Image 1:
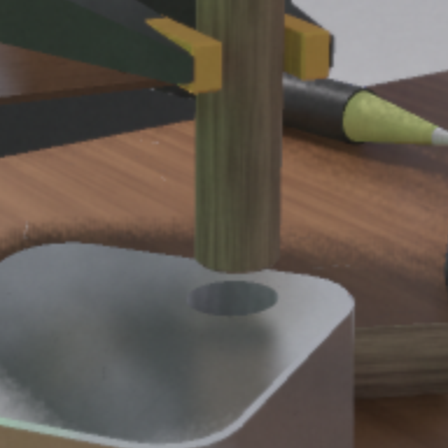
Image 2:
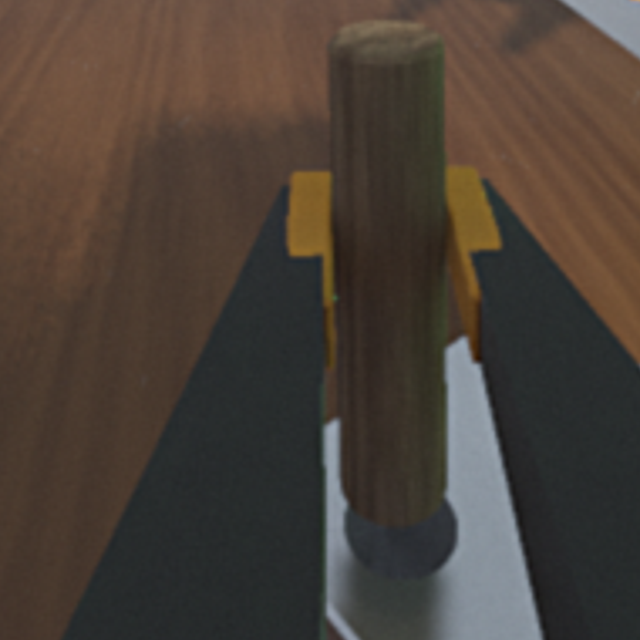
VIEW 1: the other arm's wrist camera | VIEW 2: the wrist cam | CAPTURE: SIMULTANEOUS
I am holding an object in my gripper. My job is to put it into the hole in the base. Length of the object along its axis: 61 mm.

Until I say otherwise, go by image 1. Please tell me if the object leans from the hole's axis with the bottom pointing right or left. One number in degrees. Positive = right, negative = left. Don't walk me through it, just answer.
-1

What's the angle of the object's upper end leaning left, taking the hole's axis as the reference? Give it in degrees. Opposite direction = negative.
-1

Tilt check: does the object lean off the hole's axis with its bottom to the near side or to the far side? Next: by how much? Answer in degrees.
Near side, 1°
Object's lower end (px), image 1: (237, 260)
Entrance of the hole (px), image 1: (232, 298)
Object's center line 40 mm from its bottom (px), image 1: (240, 26)
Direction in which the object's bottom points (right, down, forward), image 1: [-0.03, 0.98, 0.22]
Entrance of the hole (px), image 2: (400, 523)
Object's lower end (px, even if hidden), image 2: (393, 483)
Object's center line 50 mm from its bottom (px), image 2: (387, 122)
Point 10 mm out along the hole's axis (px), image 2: (401, 456)
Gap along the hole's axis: 6 mm
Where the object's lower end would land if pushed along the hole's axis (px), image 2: (393, 526)
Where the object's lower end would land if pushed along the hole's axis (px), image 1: (237, 296)

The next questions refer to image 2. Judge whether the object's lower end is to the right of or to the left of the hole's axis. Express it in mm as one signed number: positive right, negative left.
-1

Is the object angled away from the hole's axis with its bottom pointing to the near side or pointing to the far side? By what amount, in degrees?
0°
